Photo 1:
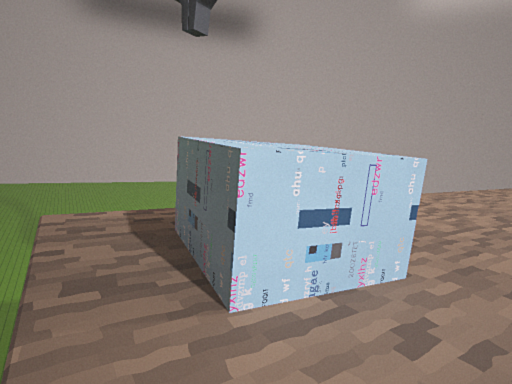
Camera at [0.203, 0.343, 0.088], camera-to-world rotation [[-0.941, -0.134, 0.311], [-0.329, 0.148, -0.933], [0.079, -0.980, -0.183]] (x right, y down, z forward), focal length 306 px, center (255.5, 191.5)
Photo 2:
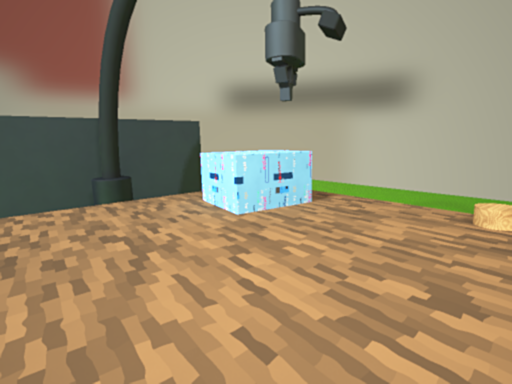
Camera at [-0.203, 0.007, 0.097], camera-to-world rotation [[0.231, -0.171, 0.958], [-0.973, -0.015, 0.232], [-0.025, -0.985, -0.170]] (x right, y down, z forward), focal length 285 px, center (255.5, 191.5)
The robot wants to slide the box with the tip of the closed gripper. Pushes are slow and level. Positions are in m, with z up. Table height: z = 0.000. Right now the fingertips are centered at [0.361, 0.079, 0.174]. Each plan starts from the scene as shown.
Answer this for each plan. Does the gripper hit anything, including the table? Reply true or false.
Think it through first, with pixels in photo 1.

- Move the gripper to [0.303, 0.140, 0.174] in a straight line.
Path of the gripper's tip: [195, 33] to [224, 0]
Height above the table: 0.174 m to 0.174 m
Nothing is in the way.
Answer: false

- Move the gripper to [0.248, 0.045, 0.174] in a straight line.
Path of the gripper's tip: [195, 33] to [324, 42]
Height above the table: 0.174 m to 0.174 m
Nothing is in the way.
Answer: false
